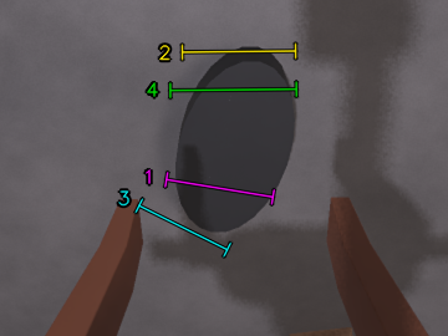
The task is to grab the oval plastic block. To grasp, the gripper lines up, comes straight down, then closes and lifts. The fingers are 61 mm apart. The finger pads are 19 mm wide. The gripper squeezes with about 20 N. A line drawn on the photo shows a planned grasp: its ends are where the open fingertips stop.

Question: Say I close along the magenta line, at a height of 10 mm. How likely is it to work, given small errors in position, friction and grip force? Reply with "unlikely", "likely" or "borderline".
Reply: likely
